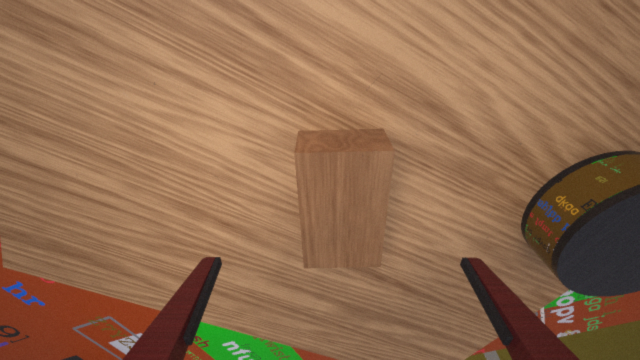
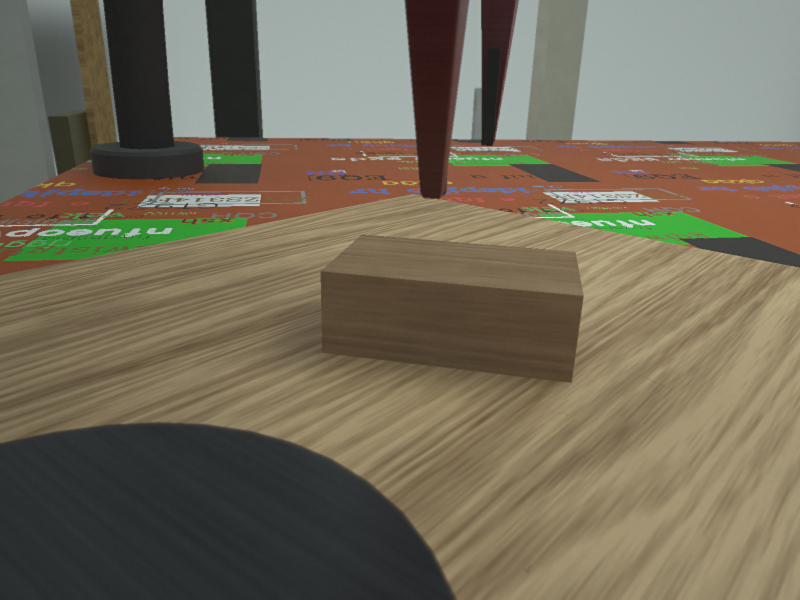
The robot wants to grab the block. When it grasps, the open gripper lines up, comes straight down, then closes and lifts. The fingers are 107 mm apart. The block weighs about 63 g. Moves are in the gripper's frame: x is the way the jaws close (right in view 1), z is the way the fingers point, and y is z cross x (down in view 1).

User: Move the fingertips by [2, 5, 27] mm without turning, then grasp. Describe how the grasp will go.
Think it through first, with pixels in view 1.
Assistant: Open fingertips: [242, 228] and [441, 228]
Their height above the table: 32 mm
Way in: clear.
Between the pads: nothing. They close 4 mm short of it.
Answer: The fingers miss it, and close on air.
